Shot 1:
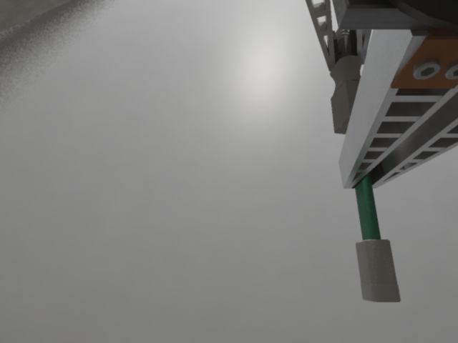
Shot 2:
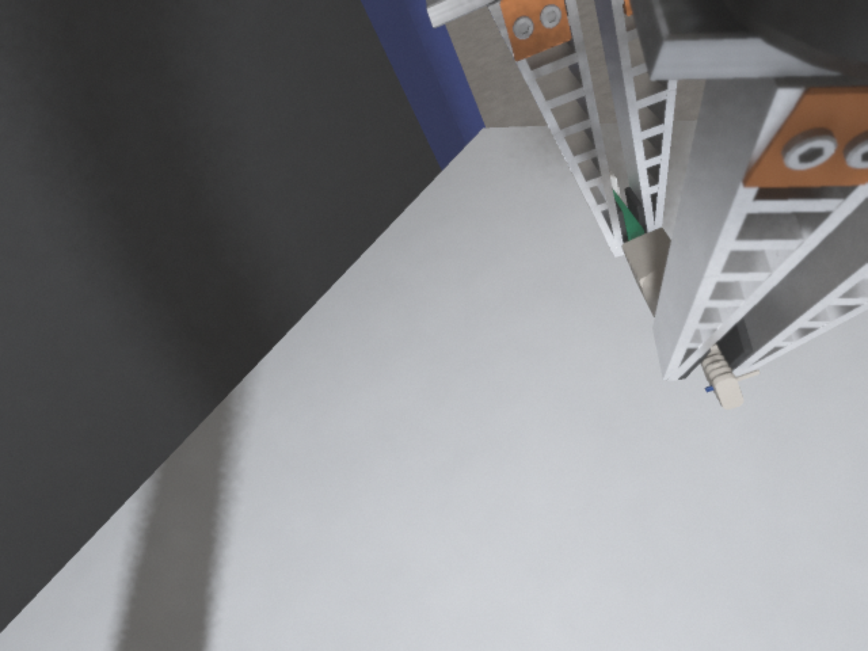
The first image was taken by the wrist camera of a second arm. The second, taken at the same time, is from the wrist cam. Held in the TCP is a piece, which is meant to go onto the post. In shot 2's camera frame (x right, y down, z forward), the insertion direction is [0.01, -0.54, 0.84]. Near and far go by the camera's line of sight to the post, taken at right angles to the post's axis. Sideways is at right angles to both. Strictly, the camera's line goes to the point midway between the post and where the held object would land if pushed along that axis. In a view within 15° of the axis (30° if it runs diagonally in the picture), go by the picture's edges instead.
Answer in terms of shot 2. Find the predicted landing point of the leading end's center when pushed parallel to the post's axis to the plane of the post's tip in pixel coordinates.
[639, 241]

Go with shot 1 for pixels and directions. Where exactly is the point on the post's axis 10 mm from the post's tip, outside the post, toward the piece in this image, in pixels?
[354, 130]

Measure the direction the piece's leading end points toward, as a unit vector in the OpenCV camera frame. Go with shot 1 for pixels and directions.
[-0.03, 0.93, -0.36]

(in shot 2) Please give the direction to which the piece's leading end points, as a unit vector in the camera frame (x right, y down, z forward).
[0.03, -0.58, 0.81]

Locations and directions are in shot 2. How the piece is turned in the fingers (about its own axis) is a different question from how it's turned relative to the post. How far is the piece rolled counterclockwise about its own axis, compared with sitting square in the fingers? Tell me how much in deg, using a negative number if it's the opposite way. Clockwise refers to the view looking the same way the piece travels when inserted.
28

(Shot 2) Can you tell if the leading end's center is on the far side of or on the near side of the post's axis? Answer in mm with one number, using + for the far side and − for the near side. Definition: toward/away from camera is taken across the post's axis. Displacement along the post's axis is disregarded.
0

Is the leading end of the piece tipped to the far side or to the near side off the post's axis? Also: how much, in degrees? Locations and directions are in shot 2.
1 deg to the near side

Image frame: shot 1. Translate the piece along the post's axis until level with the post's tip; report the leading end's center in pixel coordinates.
[357, 147]

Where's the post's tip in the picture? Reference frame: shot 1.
[357, 147]

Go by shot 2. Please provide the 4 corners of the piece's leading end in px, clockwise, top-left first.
[620, 244], [662, 225], [677, 268], [637, 285]

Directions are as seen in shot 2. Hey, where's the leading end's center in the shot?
[649, 256]

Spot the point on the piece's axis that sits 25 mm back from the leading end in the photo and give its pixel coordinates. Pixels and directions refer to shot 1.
[348, 89]

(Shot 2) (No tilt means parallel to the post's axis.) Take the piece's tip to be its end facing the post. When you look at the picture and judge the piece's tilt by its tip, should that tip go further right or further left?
The tip should go further left.

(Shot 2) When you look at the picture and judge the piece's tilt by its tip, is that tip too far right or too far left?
The tip is too far right.

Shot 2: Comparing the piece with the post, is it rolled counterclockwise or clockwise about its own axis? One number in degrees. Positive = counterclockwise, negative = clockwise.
8

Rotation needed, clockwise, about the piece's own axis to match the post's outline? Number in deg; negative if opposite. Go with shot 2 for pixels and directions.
8

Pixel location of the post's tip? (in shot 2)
[639, 242]

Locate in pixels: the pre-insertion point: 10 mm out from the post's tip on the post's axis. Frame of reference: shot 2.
[647, 253]

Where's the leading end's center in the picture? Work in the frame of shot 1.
[353, 126]

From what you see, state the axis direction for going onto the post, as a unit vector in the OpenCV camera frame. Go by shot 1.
[0.00, 0.94, -0.33]

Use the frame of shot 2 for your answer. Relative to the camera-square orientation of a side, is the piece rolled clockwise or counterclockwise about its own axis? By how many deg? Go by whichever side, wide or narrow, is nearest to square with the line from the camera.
7 deg clockwise

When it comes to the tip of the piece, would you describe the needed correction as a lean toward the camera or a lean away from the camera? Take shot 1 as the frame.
Away

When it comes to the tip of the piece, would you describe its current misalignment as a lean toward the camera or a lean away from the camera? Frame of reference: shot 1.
Toward
